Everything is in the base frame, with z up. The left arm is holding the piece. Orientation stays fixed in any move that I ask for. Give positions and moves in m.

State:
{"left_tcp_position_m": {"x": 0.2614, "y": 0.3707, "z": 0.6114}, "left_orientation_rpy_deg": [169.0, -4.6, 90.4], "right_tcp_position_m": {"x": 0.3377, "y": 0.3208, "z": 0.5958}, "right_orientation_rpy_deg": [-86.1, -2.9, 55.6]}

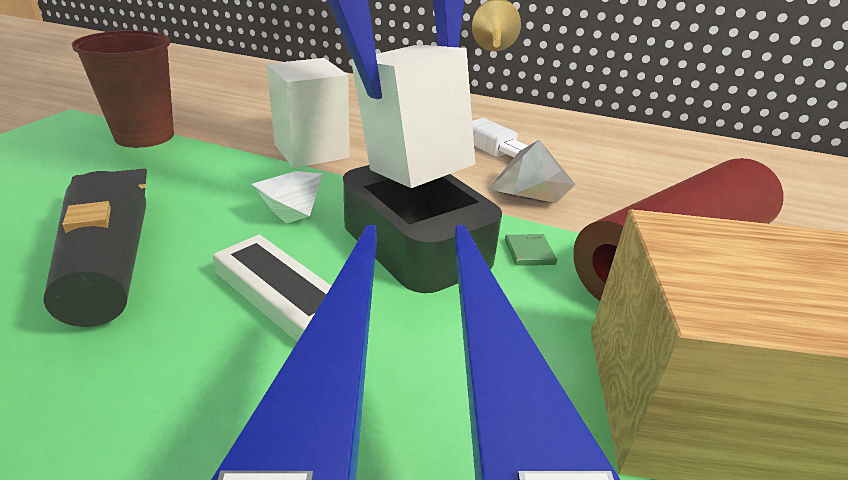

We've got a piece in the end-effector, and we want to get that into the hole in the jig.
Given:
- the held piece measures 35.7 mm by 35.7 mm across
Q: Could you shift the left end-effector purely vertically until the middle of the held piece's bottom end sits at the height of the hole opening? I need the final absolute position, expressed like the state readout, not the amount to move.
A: {"x": 0.2614, "y": 0.3707, "z": 0.6045}
